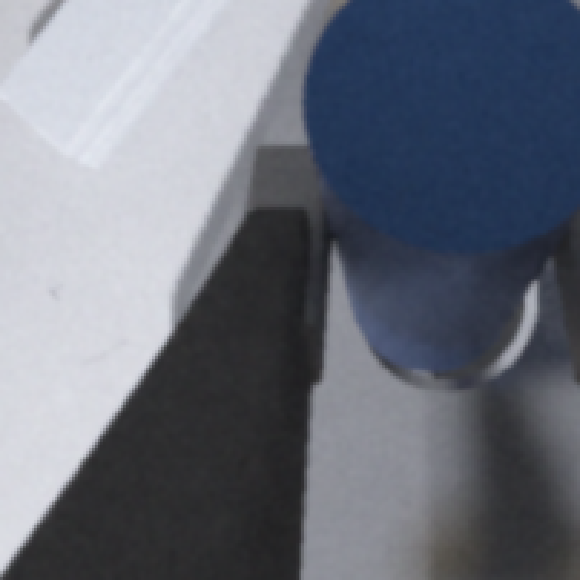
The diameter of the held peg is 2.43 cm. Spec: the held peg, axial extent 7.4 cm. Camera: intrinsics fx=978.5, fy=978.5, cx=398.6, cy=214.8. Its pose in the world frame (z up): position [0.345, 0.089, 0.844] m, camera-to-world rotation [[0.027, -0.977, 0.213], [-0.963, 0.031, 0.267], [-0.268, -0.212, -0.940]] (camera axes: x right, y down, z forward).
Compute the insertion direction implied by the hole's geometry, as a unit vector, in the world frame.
[0.00, 0.00, -1.00]
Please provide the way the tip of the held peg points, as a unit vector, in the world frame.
[-0.06, 0.27, -0.96]
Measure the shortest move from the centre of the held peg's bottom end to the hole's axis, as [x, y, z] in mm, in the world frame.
[0.3, 0.3, 0.0]
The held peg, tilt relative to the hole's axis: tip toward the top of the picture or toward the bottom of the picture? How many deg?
Down, 3 degrees
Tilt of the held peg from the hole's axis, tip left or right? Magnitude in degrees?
Left, 16 degrees
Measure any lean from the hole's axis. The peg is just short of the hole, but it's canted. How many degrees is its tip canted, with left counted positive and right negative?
+16°
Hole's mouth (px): (445, 298)
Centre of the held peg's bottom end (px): (431, 290)
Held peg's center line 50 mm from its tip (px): (446, 190)
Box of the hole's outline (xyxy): [368, 220, 524, 378]
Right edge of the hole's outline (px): (524, 295)
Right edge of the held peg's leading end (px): (512, 291)
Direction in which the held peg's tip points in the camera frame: [0.00, 0.27, 0.96]
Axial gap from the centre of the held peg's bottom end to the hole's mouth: 10.8 mm
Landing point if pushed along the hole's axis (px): (447, 299)
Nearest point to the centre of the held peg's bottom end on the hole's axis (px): (428, 288)
